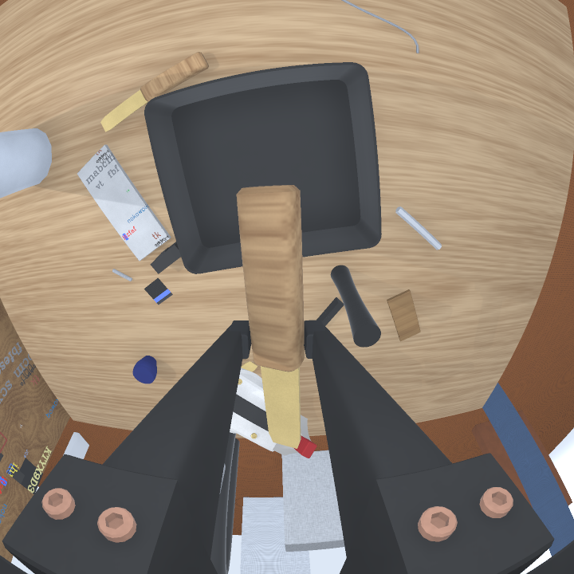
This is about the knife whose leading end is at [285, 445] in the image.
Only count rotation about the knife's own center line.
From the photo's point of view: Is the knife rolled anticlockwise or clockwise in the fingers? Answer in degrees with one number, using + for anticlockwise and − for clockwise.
-23
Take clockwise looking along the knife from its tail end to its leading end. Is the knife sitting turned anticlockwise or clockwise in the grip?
Clockwise
